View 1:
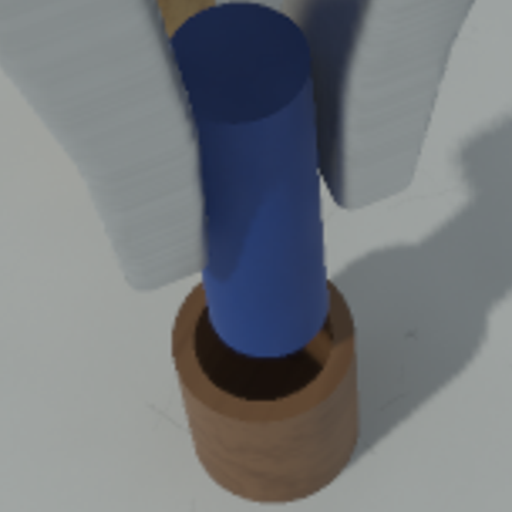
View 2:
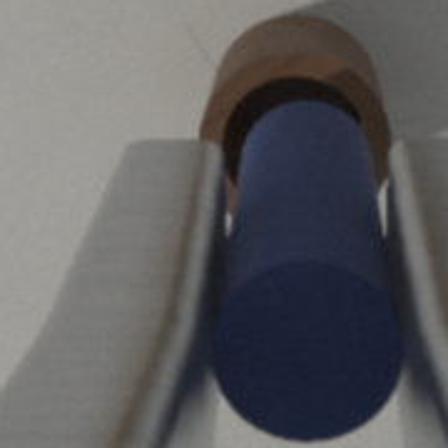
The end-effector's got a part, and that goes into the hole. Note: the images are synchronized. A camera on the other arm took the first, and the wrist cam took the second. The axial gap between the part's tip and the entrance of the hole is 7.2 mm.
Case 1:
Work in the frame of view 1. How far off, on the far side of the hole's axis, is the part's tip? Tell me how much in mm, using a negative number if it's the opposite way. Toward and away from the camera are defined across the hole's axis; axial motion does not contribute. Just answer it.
0.6

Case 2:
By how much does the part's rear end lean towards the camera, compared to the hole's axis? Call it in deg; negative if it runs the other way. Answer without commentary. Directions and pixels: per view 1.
0
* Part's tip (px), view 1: (268, 303)
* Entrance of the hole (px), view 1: (263, 337)
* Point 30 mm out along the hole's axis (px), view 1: (245, 208)
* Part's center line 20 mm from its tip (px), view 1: (256, 215)
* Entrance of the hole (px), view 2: (294, 147)
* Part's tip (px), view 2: (306, 163)
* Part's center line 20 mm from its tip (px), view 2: (306, 224)
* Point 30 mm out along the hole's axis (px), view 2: (293, 237)
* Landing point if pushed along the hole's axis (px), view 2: (306, 145)
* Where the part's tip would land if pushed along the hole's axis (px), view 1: (272, 331)
